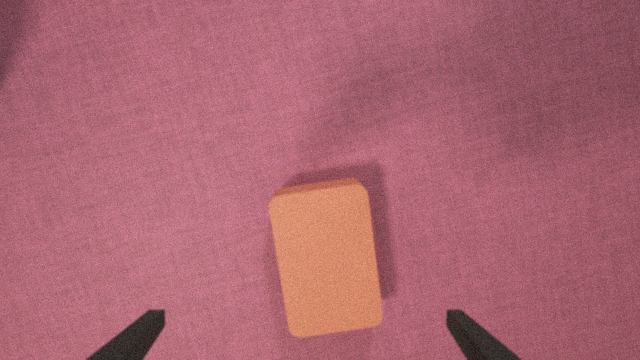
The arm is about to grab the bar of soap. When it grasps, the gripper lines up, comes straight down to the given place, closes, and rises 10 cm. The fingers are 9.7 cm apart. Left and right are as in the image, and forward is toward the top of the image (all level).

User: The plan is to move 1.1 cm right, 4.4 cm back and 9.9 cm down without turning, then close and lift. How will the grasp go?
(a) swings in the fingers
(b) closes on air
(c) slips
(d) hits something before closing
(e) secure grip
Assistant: e

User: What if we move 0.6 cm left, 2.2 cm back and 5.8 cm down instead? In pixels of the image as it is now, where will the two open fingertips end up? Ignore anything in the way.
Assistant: (199, 297) and (390, 297)
